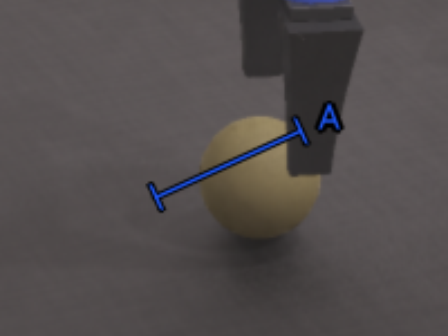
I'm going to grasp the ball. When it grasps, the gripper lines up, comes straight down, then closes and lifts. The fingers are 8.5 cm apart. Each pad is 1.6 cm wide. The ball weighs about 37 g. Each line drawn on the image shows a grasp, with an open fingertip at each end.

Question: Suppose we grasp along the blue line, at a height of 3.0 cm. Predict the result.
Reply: It's held firmly, and lifts cleanly.
